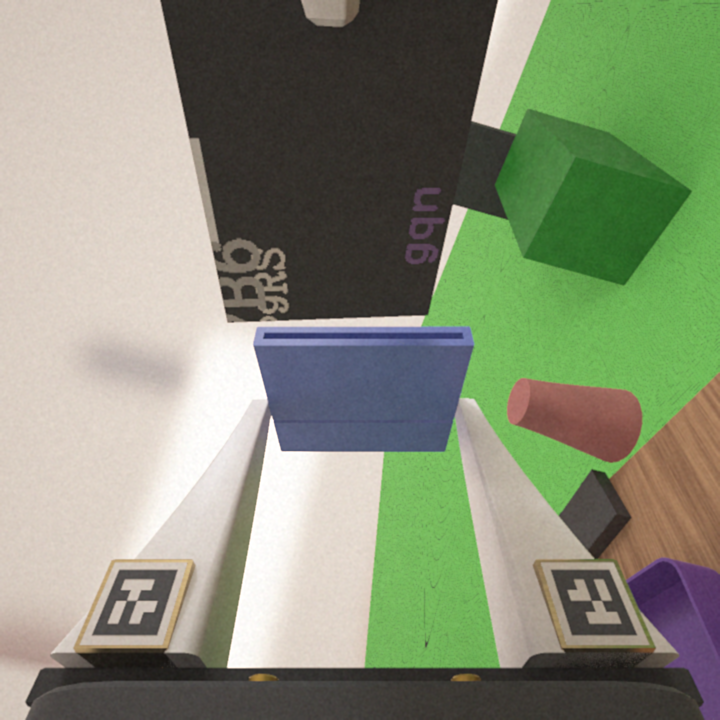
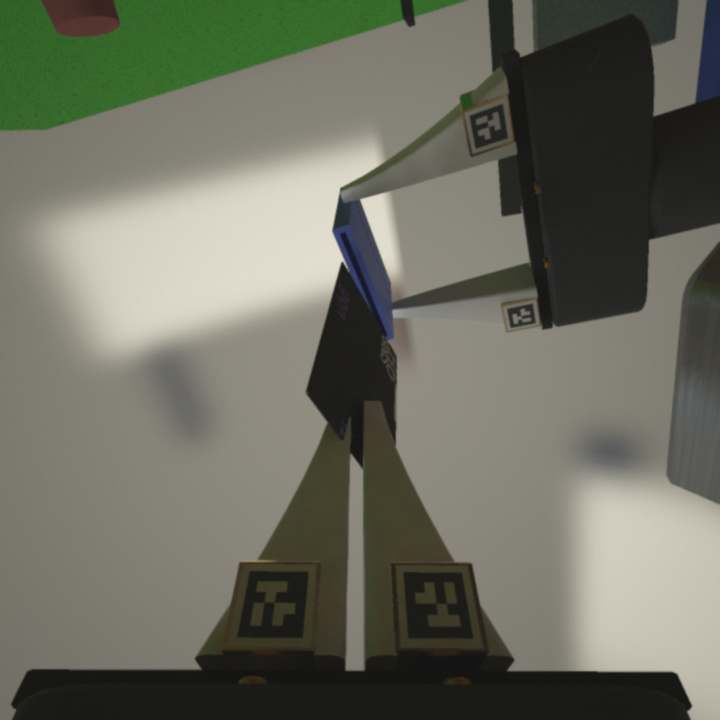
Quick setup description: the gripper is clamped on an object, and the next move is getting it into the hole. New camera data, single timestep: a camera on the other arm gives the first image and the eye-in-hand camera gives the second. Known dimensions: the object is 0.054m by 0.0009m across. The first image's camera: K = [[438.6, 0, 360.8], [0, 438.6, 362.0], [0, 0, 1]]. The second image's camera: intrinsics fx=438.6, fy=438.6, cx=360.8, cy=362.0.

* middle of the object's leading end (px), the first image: (330, 318)
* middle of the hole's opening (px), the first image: (363, 335)
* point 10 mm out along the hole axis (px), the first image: (363, 308)
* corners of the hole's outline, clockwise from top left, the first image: (264, 332), (462, 332), (464, 339), (262, 339)
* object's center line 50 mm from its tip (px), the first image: (333, 115)
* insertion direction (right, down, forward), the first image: [0.00, 0.67, 0.74]
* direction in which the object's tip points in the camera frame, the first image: [-0.06, 0.69, 0.72]
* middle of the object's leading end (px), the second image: (371, 312)
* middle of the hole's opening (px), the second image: (365, 289)
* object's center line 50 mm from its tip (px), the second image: (363, 381)
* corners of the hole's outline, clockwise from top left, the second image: (339, 233), (345, 231), (387, 335), (382, 337)
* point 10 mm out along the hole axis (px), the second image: (365, 300)
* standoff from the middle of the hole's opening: 5.9 mm
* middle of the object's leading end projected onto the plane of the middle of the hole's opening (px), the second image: (371, 305)
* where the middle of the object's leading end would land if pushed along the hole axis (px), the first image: (331, 334)
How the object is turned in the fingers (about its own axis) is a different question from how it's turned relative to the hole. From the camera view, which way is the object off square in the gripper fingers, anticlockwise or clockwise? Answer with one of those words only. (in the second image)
anticlockwise
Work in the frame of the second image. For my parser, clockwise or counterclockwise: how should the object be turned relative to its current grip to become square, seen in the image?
clockwise
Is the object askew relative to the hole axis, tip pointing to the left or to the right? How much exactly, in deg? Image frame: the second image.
right, 3°
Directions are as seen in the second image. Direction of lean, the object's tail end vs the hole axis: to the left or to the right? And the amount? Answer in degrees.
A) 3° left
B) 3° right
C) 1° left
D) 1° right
A
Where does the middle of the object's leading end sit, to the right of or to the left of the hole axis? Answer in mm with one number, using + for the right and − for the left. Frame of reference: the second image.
2.7
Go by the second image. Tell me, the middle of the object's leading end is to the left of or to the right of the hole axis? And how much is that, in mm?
right, 2.7 mm
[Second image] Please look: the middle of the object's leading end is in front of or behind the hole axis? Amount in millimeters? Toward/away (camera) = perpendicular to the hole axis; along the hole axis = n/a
behind, 8.5 mm
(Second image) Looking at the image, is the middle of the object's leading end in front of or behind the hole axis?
behind
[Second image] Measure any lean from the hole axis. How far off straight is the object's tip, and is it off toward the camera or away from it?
3°, away from the camera
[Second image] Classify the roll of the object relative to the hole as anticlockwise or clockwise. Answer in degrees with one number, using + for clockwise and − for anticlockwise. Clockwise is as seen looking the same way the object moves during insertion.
-7
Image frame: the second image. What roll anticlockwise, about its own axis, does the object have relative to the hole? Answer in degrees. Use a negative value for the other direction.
7
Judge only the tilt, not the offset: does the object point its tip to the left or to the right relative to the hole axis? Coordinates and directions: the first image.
left
